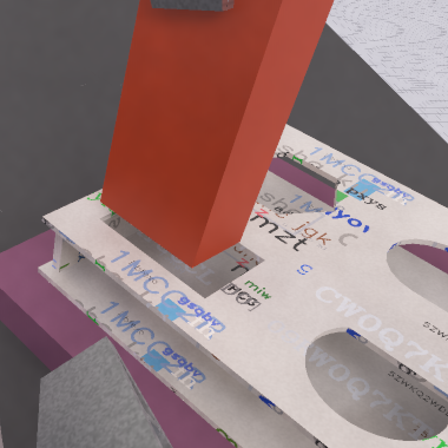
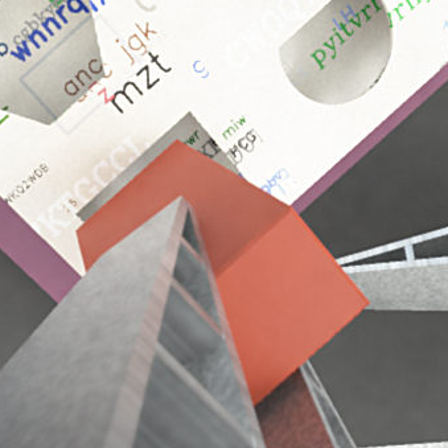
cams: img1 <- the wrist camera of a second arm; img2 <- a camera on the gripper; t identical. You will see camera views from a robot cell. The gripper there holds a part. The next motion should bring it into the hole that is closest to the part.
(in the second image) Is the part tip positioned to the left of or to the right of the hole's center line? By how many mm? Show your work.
Tip at (152, 213), hole at (164, 197)
Gap along the axis ≈ 2.3 mm
Pushed straight in, it lands at (150, 211)
Its miss has a component of 14.3 px to the left
Scale that way ≈ 4.09 px/mm
Offset = 14.3 / 4.09 = 3.5 mm
Final answer: 3.5 mm left
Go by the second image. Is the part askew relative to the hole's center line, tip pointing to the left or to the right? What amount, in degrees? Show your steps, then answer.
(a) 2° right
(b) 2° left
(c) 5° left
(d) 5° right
Tip at (152, 213)
50 mm back along its center line: (193, 267)
If it were straight, that would be at (203, 276)
The difference has a component of 9.8 px to the left
At about 5.46 px/mm, that's 9.8 / 5.46 = 1.8 mm
Its back end leans asin(1.8 / 50) = 2° that way, so its tip points to the right
Final answer: a
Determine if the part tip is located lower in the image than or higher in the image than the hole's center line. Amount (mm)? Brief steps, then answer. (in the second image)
Tip at (152, 213), hole at (164, 197)
Gap along the axis ≈ 2.3 mm
Pushed straight in, it lands at (150, 211)
Its miss has a component of 12.7 px toward the bottom of the picture
Scale that way ≈ 4.06 px/mm
Offset = 12.7 / 4.06 = 3.1 mm
Final answer: 3.1 mm lower
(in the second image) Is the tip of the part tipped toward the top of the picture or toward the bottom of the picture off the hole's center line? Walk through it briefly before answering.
Tip at (152, 213)
50 mm back along its center line: (193, 267)
If it were straight, that would be at (203, 276)
The difference has a component of 9.5 px toward the top of the picture
At about 5.33 px/mm, that's 9.5 / 5.33 = 1.8 mm
Its back end leans asin(1.8 / 50) = 2° that way, so its tip points toward the bottom of the picture
Final answer: Down
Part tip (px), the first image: (168, 222)
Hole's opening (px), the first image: (180, 239)
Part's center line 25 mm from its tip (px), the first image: (192, 137)
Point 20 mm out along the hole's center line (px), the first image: (198, 174)
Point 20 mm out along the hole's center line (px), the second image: (182, 216)
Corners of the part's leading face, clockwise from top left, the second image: (78, 230), (176, 141), (223, 197), (128, 282)
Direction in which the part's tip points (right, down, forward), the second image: [-0.23, -0.27, 0.94]
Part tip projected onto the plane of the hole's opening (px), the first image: (166, 229)
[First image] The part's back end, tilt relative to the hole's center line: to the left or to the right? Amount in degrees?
1° right
